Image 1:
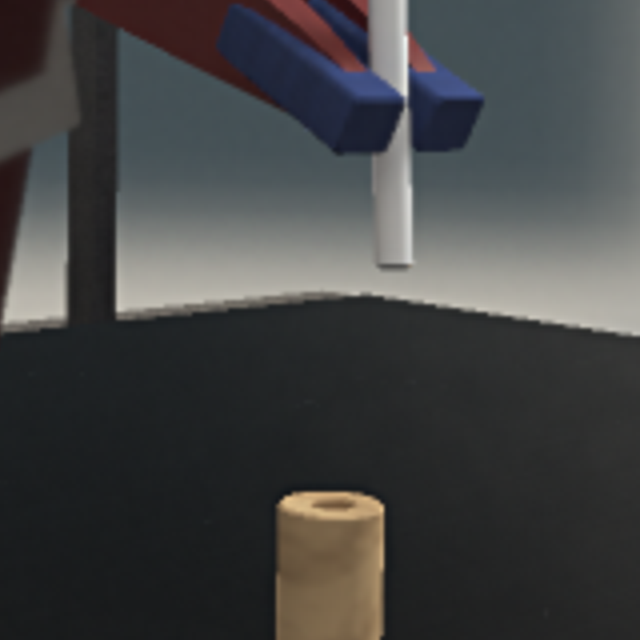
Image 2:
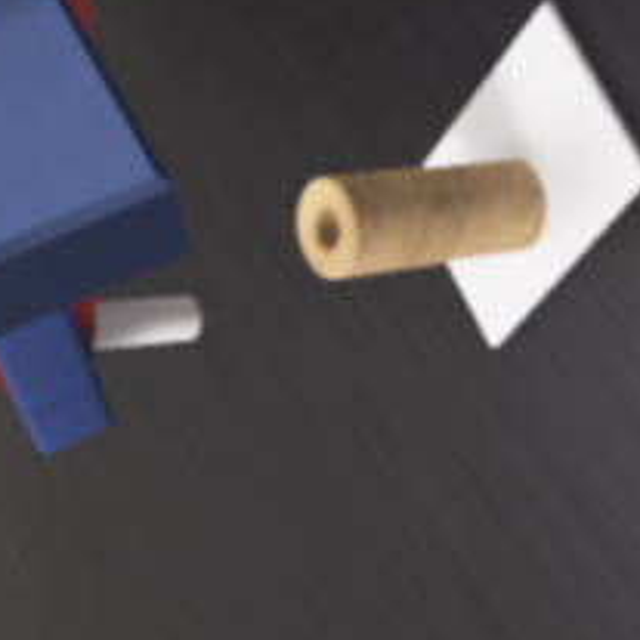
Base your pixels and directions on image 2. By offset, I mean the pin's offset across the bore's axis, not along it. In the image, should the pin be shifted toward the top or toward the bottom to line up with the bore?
Toward the top
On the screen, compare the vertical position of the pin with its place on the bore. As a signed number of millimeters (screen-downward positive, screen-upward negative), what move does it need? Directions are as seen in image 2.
-8.6 mm
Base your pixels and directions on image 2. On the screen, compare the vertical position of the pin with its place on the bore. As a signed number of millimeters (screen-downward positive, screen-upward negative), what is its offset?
+8.6 mm
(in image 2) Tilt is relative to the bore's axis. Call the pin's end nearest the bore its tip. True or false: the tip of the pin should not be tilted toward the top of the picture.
False
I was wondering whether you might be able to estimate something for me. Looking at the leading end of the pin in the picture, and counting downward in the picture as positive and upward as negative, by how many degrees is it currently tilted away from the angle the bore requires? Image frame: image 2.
+3°
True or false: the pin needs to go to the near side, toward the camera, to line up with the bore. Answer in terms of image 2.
False
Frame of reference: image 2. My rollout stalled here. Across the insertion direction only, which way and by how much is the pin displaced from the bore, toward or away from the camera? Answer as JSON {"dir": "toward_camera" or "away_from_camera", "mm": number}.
{"dir": "toward_camera", "mm": 12.3}
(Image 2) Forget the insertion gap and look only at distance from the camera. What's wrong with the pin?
Too close to the camera.
